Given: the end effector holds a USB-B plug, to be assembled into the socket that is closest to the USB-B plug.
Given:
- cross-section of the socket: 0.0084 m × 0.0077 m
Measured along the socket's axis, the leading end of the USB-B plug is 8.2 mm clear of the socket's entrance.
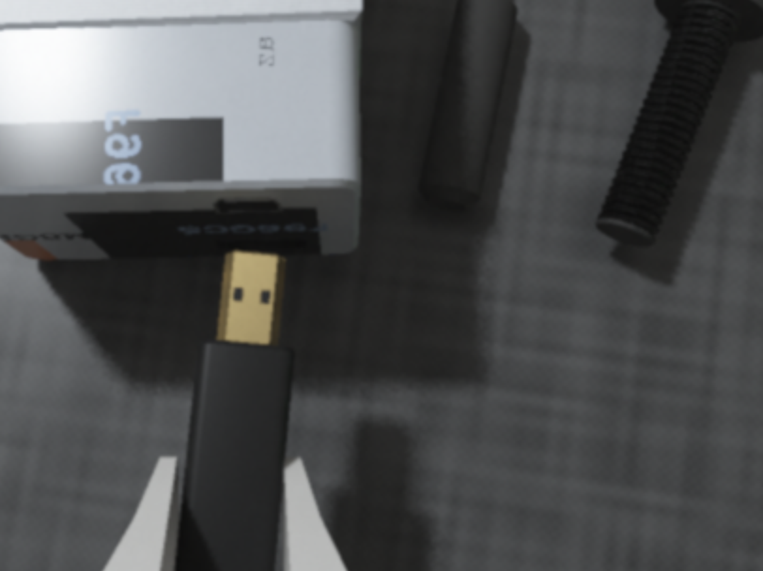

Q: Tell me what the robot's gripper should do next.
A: Swing the USB-B plug's rear end 6° to the right, pivoting on its tip. Roll it 5° anticlockwise, as seen from its rear end. Shift the USB-B plug 1.2 mm to the left and 4.3 mm away from the viewer. Then push it straight in.
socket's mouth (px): (247, 204)
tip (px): (256, 257)
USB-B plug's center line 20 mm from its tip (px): (241, 407)
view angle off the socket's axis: 77°
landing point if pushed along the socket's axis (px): (255, 197)
